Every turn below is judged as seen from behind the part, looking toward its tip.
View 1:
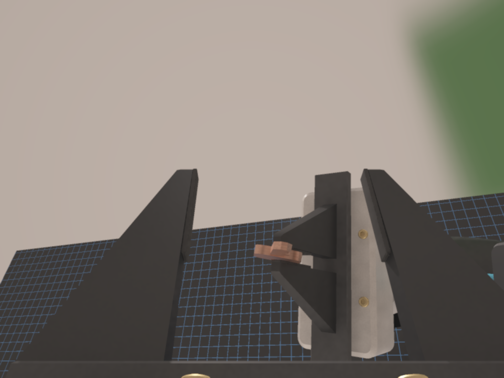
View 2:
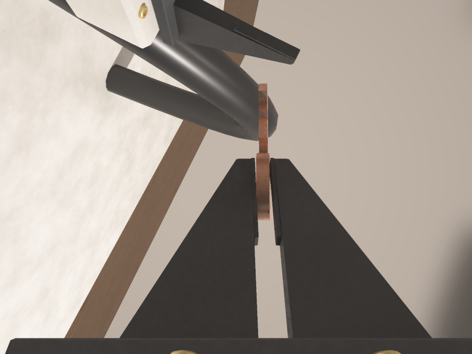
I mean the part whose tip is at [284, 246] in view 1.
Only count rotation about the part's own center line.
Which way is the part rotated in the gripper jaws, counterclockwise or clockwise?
Counterclockwise
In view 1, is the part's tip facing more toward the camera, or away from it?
Toward
